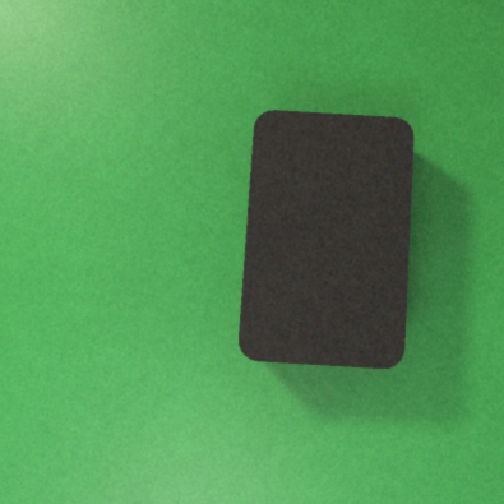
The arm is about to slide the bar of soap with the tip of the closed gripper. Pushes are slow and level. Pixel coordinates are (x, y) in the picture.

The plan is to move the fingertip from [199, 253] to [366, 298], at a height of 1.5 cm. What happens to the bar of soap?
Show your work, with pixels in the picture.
In the picture, it goes mostly right.
The center of mass is at [326, 239].
The push's line passes below the center of mass.
Pushing right, below the center of mass, turns it counterclockwise.
Answer: It slides, and turns counterclockwise by about 35° (seen from above).
